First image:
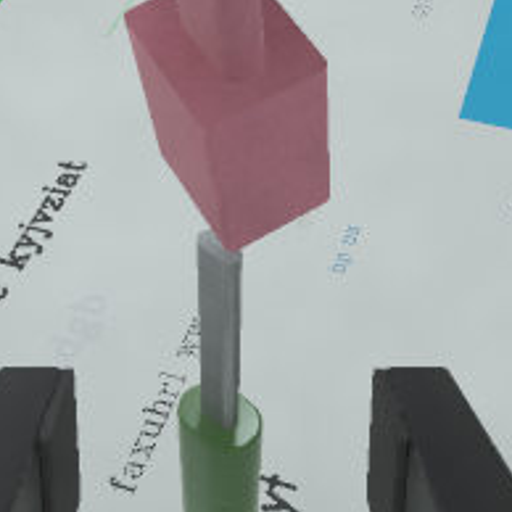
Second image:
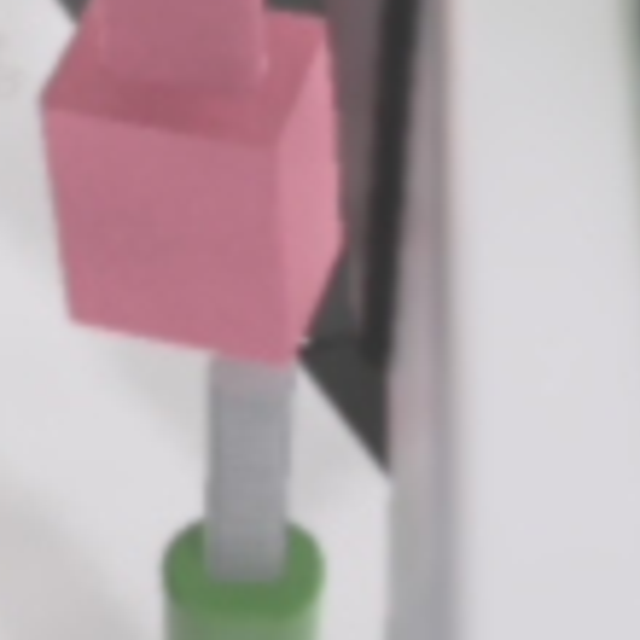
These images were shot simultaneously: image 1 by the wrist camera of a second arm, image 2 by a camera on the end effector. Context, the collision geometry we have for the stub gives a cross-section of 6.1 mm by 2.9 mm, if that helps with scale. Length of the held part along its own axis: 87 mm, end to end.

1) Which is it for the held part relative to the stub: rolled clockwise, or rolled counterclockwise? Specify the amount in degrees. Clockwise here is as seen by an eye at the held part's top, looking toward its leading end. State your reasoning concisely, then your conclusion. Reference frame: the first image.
Across its leading end, its midline runs from (192, 201) to (293, 147)
Matched to the stub, that would run from (201, 212) to (284, 138)
So it's rolled about 16° clockwise
Answer: clockwise, 16°
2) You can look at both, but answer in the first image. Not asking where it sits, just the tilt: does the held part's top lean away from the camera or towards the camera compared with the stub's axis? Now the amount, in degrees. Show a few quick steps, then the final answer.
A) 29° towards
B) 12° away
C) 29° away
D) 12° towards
Leading end at (243, 174)
20 mm back along its center line: (222, 38)
If it were straight, that would be at (247, 2)
The difference has a component of 29.9 px towards the camera
At about 7.05 px/mm, that's 29.9 / 7.05 = 4.2 mm
Its top leans asin(4.2 / 20) = 12° that way, so its leading end points away from the camera
Answer: D
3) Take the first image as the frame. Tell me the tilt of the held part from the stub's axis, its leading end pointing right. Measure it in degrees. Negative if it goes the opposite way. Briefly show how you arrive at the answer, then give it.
Leading end at (243, 174)
20 mm back along its center line: (222, 38)
If it were straight, that would be at (247, 2)
The difference has a component of 24.5 px left
At about 11.84 px/mm, that's 24.5 / 11.84 = 2.1 mm
Its top leans asin(2.1 / 20) = 6° that way, so its leading end points right
Answer: +6
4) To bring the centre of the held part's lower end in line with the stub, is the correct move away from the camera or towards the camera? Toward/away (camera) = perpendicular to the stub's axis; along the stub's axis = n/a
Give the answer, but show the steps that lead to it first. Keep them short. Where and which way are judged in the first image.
The first image: leading end at (243, 174), stub at (219, 246)
The second image: leading end at (204, 282), stub at (251, 370)
Let g be the gap along the axis, d the offset away from the first image's camera, and s the offset to the right in the first image
s ≈ 2.5 mm
In the first image it looks 7.2 mm out along the axis: 0.68 g + 0.73 d - 0.01 s = 7.2
In the second image it looks 5.7 mm out along the axis: 0.46 g - 0.63 d - 0.62 s = 5.7
Solving: g = 12.9 mm, d = -2.1 mm
Answer: away
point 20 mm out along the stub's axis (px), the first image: (218, 105)
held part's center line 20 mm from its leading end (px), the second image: (184, 62)
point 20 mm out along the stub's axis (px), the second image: (257, 225)
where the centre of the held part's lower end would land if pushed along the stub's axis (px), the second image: (204, 373)
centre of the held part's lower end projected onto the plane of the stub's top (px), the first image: (241, 260)
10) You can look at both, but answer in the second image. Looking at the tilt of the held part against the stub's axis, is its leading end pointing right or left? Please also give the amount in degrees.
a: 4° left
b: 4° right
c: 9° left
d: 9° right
b
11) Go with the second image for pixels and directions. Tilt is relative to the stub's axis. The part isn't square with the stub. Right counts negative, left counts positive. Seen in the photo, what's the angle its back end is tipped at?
4°
